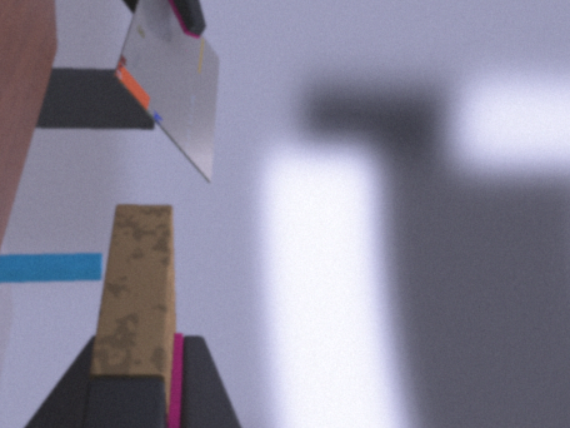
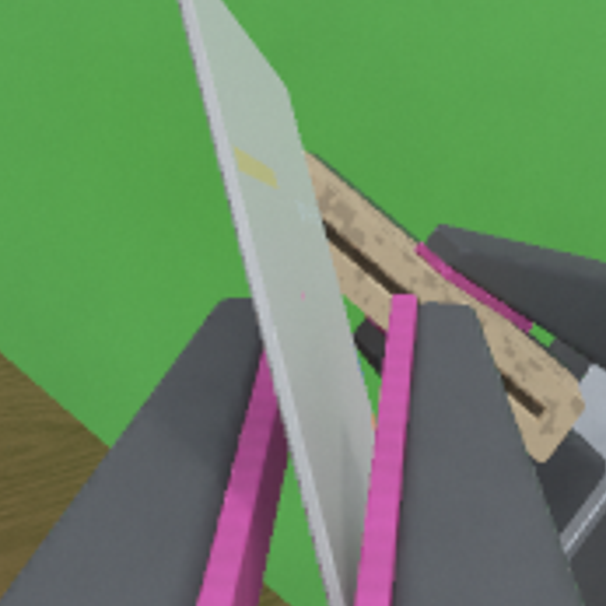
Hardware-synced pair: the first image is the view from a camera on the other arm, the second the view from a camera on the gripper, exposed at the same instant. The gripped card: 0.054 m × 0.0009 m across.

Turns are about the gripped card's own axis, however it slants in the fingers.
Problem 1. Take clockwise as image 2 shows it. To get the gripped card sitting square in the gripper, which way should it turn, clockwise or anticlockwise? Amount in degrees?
Clockwise, 18°
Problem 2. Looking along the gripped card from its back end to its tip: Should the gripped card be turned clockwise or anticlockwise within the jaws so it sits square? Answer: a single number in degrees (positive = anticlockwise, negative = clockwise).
-18
